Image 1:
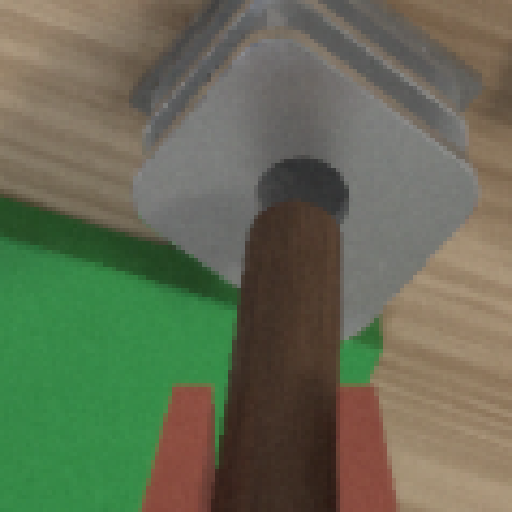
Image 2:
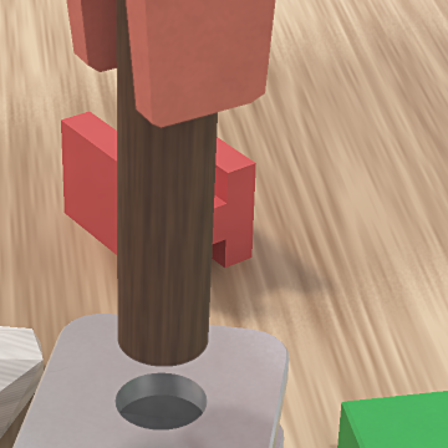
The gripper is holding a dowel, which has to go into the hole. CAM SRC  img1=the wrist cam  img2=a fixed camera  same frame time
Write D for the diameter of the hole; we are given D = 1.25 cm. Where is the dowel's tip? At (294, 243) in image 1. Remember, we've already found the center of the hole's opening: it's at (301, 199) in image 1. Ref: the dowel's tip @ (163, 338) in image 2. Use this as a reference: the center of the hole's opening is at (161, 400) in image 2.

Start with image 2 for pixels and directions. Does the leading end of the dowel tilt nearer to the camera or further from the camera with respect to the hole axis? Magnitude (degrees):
1.5° further
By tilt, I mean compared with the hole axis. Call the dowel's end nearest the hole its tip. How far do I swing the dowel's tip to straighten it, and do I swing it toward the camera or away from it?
1.5°, toward the camera
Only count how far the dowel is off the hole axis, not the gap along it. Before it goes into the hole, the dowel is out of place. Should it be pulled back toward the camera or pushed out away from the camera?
Pushed out
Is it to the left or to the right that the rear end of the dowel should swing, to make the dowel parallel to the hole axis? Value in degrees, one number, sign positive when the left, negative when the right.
+0.7
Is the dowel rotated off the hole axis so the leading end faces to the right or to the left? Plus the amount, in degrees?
0.7° left
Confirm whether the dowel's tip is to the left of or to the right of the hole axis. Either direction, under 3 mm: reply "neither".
neither
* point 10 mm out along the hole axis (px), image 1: (301, 239)
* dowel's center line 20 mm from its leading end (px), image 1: (287, 336)
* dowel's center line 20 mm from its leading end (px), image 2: (165, 210)
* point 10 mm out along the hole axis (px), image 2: (161, 341)
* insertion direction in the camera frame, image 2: [-0.05, 0.82, 0.57]
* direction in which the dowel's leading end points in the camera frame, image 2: [-0.06, 0.81, 0.59]
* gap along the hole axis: 11.2 mm
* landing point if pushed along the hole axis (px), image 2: (162, 404)
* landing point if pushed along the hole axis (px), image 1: (295, 198)
